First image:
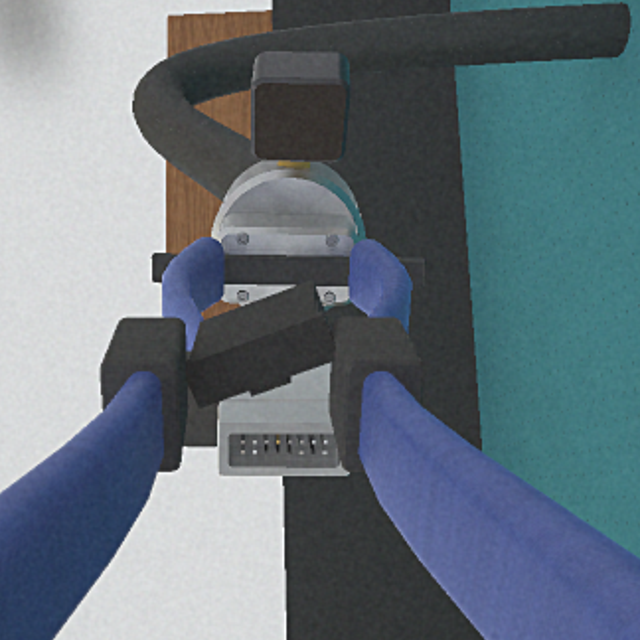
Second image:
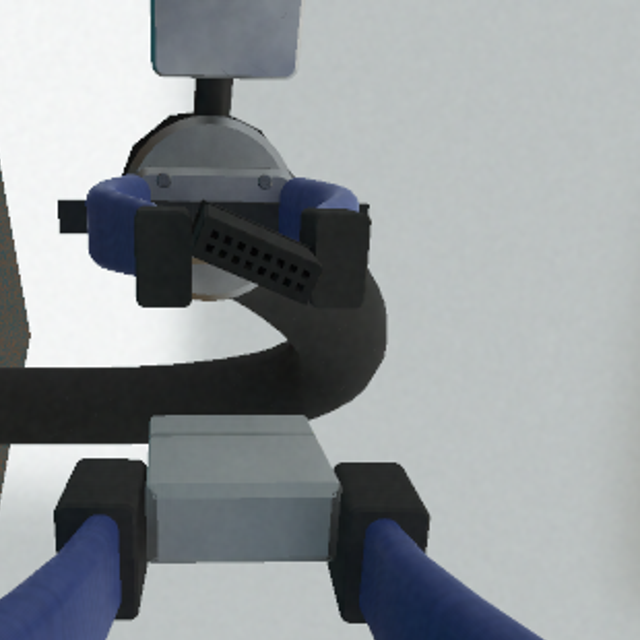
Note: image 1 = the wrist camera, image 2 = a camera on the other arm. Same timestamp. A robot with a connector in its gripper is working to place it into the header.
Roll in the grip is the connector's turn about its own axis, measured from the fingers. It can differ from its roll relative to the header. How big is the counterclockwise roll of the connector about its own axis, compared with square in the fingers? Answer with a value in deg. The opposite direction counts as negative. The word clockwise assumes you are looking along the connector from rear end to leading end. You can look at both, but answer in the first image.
+22

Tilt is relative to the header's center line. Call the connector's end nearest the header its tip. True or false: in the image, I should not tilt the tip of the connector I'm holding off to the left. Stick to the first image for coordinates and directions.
False

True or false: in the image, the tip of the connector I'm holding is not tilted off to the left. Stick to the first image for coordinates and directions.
True

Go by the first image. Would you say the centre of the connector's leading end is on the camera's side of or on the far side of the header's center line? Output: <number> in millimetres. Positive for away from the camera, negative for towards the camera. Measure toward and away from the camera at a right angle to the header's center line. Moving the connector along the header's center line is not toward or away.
-32.6

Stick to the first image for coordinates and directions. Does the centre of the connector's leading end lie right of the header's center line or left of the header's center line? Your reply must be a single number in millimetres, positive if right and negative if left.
-2.4

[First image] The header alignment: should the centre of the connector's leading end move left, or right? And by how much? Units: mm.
2.4 mm right

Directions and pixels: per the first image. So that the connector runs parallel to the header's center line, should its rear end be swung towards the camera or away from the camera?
Away

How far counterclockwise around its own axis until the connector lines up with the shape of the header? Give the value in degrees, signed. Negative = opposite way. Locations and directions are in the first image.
-22

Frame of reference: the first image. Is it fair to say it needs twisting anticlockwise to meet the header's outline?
No
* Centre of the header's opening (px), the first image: (284, 450)
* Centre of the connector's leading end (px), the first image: (262, 318)
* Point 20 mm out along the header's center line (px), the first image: (289, 503)
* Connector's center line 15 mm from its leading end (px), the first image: (260, 345)
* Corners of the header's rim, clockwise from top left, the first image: (228, 433), (341, 433), (339, 467), (228, 467)
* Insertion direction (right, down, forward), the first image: [0.02, -0.37, 0.93]
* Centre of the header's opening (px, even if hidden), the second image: (228, 448)
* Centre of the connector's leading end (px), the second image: (258, 261)
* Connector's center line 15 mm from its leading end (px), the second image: (253, 249)
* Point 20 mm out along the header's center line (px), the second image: (221, 415)
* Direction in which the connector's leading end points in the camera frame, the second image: [0.03, 0.42, -0.91]
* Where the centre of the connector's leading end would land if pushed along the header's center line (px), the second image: (262, 266)
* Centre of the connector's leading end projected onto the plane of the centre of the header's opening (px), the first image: (261, 306)

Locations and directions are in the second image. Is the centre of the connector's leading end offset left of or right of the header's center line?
Right

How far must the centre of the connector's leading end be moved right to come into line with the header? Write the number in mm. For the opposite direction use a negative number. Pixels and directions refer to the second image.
-5.7

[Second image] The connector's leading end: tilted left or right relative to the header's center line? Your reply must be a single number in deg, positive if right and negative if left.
-2

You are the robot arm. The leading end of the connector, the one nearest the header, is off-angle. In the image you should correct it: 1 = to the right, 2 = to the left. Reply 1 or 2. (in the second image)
1
